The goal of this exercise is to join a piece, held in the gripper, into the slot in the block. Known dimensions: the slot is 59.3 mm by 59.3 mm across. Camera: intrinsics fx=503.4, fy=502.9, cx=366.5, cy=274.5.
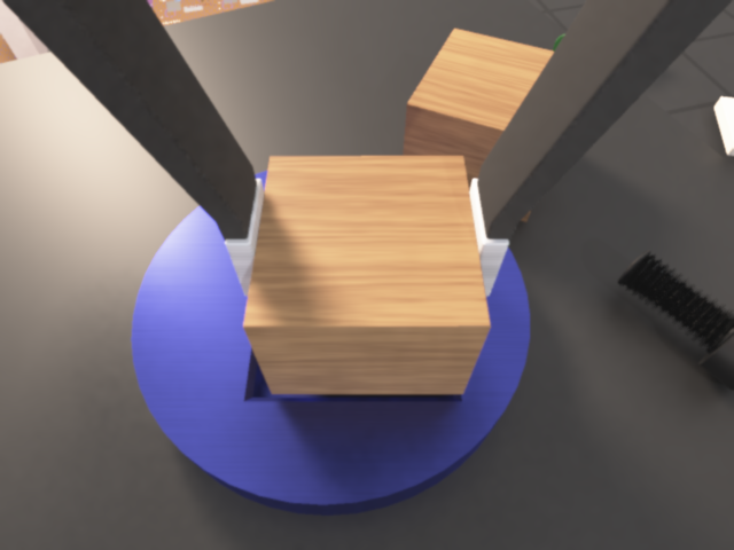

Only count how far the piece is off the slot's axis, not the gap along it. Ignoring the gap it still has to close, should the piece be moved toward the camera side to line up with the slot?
No

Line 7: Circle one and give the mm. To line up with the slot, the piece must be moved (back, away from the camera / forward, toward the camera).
Back, away from the camera, 2 mm

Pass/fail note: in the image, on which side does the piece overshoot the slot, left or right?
Right
